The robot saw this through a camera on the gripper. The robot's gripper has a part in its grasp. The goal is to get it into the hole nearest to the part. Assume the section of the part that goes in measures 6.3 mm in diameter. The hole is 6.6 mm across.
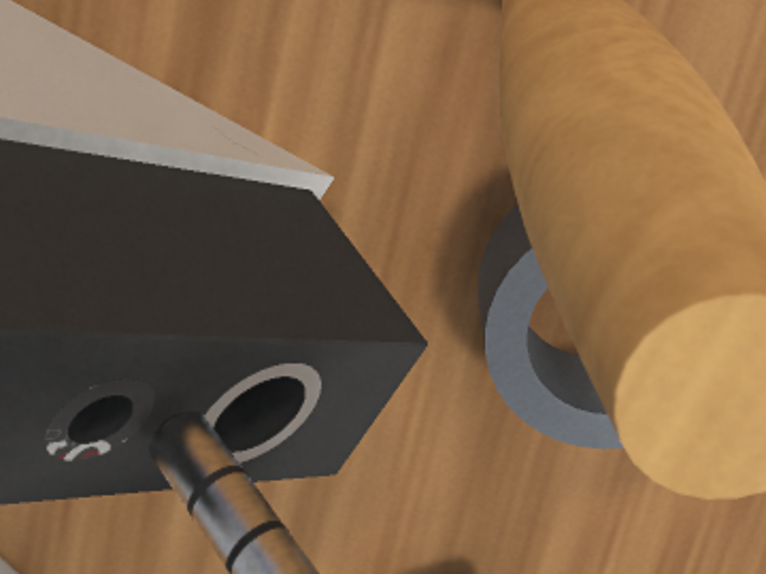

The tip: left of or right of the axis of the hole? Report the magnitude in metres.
right, 0.0056 m
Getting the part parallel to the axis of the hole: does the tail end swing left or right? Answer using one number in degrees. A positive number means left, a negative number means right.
5
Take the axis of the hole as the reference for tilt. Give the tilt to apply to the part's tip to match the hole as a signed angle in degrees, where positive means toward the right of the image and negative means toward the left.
+5°
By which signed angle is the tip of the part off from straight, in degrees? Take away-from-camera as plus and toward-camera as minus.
+2°
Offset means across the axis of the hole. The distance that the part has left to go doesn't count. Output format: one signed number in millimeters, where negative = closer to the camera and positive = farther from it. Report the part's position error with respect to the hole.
4.4
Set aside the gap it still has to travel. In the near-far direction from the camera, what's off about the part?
It's too far from the camera.
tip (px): (173, 429)
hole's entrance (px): (101, 419)
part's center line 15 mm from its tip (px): (248, 535)
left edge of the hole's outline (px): (69, 437)
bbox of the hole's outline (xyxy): [67, 395, 133, 443]
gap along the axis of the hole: 0.0025 m
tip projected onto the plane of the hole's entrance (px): (164, 411)
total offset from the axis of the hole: 0.0072 m
